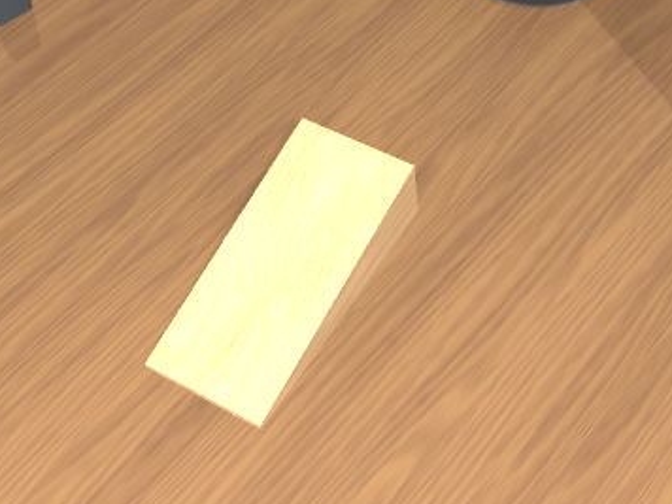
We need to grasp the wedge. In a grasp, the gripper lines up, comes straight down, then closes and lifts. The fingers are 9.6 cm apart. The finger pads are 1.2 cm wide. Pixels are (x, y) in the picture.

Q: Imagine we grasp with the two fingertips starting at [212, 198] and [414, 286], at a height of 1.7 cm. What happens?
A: It's held firmly, and lifts cleanly.
